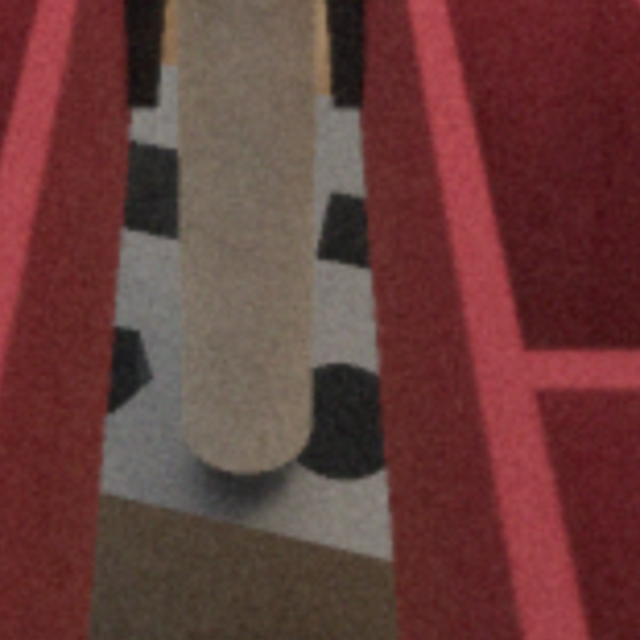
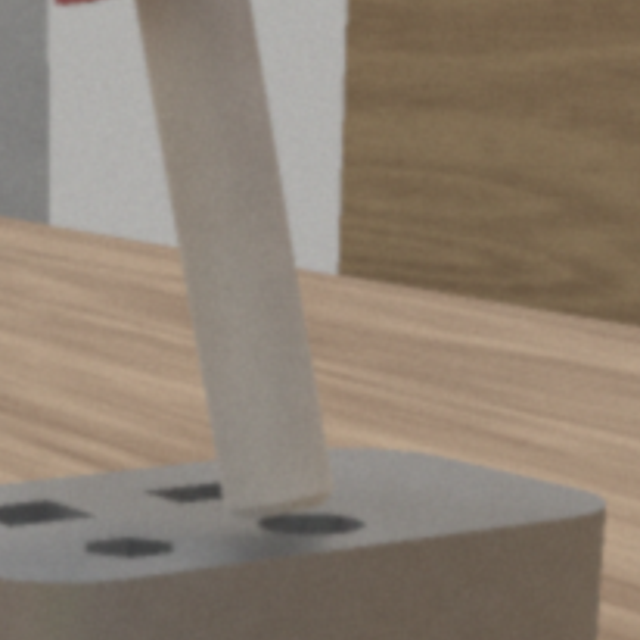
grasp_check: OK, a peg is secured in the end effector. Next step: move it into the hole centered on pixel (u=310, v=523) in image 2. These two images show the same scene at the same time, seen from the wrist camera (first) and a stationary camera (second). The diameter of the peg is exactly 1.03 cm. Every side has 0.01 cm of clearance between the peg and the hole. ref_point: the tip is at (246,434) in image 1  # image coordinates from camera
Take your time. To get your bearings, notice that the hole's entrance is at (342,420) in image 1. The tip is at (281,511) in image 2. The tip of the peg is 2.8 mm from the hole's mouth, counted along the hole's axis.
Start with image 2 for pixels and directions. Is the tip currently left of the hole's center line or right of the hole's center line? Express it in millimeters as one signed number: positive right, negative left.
-2.7

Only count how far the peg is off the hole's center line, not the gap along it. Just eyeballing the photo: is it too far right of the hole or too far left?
It's too far left.

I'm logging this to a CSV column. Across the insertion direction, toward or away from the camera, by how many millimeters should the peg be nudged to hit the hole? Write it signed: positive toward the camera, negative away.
-8.1

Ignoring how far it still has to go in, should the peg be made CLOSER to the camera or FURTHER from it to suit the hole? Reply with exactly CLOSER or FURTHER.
FURTHER

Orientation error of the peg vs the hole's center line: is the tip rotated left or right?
right

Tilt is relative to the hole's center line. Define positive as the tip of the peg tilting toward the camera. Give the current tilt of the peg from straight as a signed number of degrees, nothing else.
7.6
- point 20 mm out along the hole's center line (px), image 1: (357,262)
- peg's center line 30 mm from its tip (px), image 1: (246,113)
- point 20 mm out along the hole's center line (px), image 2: (316,314)
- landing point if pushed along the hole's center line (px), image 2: (281,540)
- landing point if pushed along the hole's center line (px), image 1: (245,455)
